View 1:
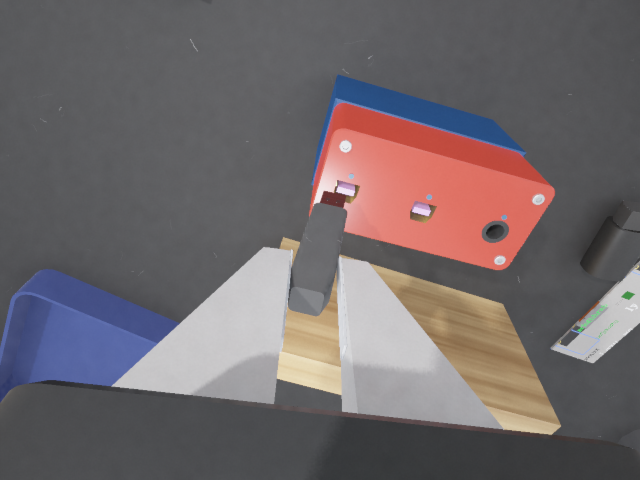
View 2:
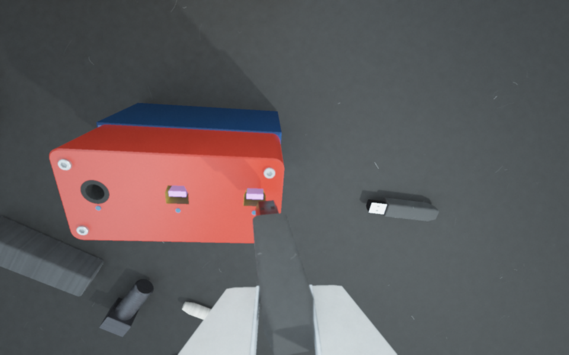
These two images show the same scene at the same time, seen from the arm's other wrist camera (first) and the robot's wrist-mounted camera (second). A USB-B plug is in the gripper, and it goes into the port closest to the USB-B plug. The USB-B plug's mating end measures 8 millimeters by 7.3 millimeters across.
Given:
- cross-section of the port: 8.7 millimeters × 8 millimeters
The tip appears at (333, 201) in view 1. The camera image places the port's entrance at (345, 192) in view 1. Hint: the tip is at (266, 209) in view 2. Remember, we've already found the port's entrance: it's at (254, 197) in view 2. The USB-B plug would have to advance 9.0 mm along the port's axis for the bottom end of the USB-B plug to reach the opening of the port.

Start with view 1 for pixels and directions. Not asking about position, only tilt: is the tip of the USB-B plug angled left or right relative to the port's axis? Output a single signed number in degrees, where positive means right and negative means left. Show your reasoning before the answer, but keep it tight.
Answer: Tip at (333, 201)
50 mm back along its center line: (307, 296)
If it were straight, that would be at (328, 297)
The difference has a component of 20.8 px left
At about 4.08 px/mm, that's 20.8 / 4.08 = 5.1 mm
Its tail end leans asin(5.1 / 50) = 6° that way, so its tip points right
Answer: 6
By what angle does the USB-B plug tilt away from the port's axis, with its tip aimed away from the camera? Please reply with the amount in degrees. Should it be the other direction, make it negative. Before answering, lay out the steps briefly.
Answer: Tip at (333, 201)
50 mm back along its center line: (307, 296)
If it were straight, that would be at (328, 297)
The difference has a component of 0.2 px away from the camera
At about 3.11 px/mm, that's 0.2 / 3.11 = 0.1 mm
Its tail end leans asin(0.1 / 50) = 0° that way
Answer: 0
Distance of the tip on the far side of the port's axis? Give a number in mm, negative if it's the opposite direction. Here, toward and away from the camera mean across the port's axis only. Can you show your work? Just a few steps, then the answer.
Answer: View 1: tip at (333, 201), port at (345, 192)
View 2: tip at (266, 209), port at (254, 197)
Let g be the gap along the axis, d the offset away from view 1's camera, and s the offset to the right in view 1
s ≈ -4.4 mm
In view 1 it looks 3.2 mm out along the axis: 0.45 g + 0.89 d + 0.03 s = 3.2
In view 2 it looks 3.9 mm out along the axis: 0.49 g - 0.84 d + 0.25 s = 3.9
Solving: g = 8.9 mm, d = -0.8 mm
Answer: -0.8
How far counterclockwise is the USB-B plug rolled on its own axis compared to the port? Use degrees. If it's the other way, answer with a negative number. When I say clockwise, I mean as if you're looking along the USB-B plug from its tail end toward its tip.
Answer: 5
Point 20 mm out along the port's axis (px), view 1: (345, 220)
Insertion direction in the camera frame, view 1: [0.05, -0.55, 0.84]
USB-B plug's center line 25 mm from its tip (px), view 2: (275, 253)
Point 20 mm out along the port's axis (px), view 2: (252, 227)
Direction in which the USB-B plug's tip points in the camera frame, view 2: [-0.16, -0.40, 0.90]
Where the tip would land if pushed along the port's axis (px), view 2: (266, 197)
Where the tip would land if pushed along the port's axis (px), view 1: (333, 190)
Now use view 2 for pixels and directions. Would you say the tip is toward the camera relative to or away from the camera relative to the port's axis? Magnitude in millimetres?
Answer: Toward, 0.3 mm
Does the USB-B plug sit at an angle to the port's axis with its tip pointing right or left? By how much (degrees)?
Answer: Left, 6°
